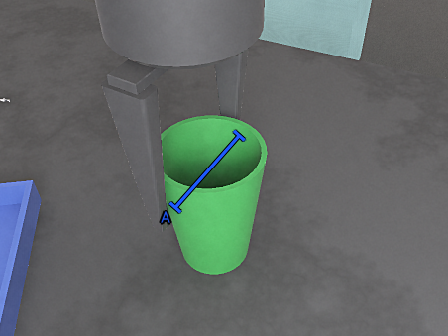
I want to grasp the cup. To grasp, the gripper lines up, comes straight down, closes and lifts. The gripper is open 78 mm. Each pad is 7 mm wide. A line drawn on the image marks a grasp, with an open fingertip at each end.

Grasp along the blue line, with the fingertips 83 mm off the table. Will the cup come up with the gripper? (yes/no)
yes
